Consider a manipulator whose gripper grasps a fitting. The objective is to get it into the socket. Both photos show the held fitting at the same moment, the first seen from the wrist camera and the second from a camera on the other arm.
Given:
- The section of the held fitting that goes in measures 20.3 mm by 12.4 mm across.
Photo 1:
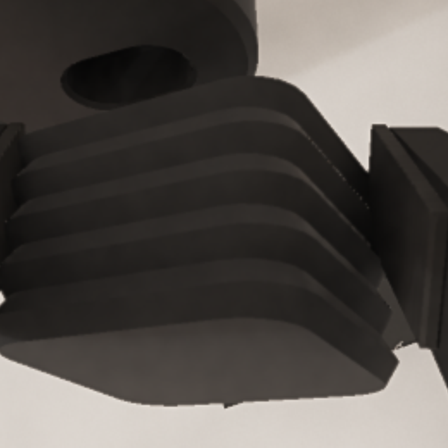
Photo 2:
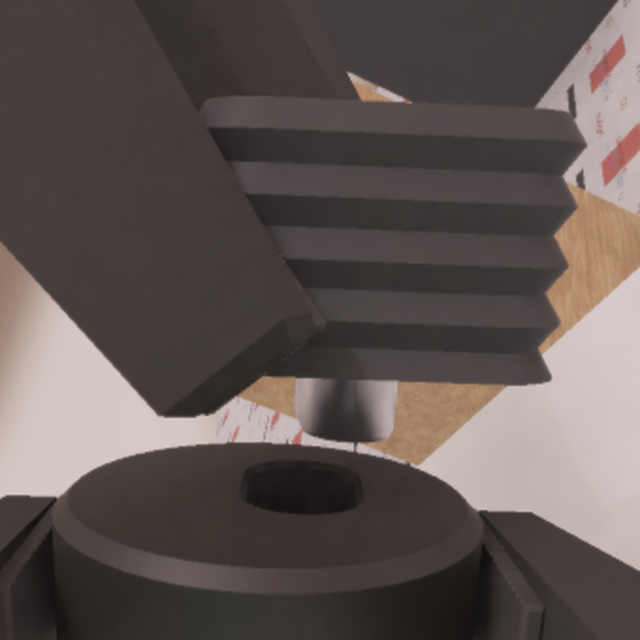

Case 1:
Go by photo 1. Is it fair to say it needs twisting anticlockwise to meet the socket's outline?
No
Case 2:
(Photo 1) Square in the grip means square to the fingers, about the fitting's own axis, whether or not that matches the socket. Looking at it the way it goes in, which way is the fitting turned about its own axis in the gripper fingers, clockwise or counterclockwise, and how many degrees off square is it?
29° counterclockwise
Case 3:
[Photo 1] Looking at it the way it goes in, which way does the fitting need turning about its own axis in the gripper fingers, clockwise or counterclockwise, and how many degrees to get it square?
29° clockwise
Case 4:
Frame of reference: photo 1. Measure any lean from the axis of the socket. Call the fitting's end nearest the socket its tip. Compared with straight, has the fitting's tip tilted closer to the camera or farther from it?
Closer to the camera.
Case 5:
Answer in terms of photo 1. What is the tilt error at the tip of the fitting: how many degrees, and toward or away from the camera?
2° toward the camera
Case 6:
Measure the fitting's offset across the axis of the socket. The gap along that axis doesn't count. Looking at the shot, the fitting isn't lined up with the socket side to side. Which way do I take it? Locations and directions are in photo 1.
Left
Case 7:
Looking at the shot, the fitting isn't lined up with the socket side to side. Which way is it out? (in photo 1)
Right
